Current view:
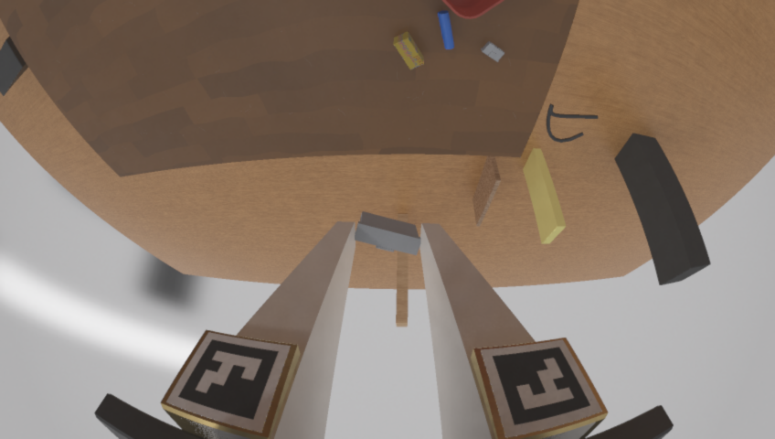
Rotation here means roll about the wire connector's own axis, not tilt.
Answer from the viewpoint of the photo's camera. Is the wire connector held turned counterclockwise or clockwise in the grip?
clockwise
